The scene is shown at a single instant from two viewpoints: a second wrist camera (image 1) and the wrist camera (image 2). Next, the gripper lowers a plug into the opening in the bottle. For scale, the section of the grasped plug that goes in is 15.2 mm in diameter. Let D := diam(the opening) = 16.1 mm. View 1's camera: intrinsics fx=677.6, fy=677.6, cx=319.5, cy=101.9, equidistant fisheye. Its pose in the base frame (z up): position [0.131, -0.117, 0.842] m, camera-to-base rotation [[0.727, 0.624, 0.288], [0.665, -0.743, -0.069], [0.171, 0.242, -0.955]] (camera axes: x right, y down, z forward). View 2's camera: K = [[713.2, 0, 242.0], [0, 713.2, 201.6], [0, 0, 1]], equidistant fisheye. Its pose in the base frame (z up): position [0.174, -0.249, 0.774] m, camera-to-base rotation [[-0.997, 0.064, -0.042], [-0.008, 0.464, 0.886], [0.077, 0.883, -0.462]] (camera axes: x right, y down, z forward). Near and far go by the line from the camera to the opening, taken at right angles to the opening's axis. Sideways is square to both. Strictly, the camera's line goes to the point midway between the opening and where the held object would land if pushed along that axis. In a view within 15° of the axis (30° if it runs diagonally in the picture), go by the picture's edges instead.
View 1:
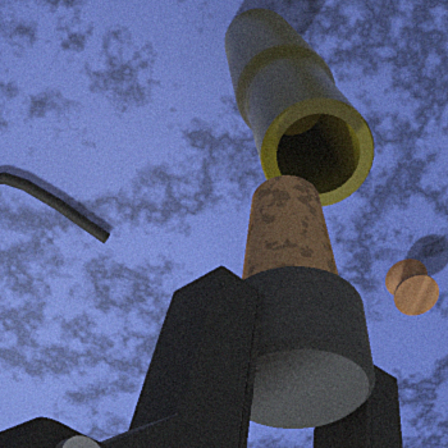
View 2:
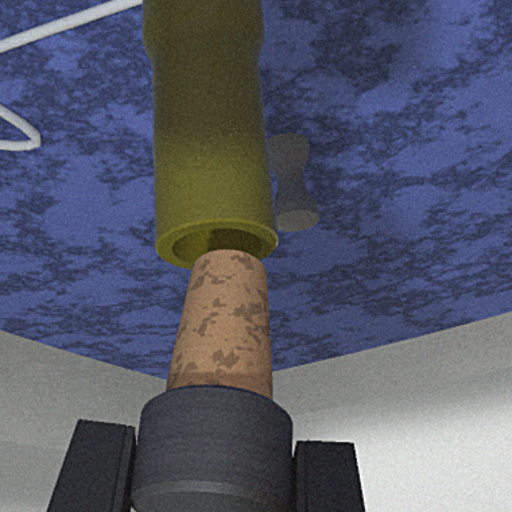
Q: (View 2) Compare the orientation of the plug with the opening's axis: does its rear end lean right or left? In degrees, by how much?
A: left, 7°
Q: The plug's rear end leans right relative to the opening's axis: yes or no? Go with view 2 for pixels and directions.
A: no
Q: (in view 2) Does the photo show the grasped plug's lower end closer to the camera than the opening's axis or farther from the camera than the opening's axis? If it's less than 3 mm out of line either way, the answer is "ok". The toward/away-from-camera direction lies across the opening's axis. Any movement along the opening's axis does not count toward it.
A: closer
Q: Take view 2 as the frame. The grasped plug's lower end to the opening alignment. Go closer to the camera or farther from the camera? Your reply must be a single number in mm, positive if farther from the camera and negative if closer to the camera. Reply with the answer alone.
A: 9.2
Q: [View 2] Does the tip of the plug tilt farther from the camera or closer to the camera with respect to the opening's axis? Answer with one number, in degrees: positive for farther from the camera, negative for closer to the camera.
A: 16
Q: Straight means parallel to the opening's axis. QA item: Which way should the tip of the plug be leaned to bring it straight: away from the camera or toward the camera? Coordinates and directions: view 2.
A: The tip should be leaned 16° toward the camera.
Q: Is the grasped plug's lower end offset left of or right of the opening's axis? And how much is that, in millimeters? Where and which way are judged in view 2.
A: right, 1.8 mm
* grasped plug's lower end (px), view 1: (285, 202)
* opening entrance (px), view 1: (318, 154)
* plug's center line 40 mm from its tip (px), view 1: (297, 389)
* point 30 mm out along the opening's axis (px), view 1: (353, 218)
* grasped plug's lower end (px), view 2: (229, 273)
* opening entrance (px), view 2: (217, 247)
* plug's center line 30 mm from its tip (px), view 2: (214, 445)
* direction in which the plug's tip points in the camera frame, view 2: [0.06, -0.72, 0.69]
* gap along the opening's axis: 8.8 mm
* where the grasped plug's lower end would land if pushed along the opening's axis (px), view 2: (225, 224)
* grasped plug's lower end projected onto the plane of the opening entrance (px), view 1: (280, 184)
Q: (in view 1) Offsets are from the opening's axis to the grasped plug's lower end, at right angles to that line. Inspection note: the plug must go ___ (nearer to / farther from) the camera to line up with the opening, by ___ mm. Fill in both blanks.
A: Nearer to, 2.6 mm
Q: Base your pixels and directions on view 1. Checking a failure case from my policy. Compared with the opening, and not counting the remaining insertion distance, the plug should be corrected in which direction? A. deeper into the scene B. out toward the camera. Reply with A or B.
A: B
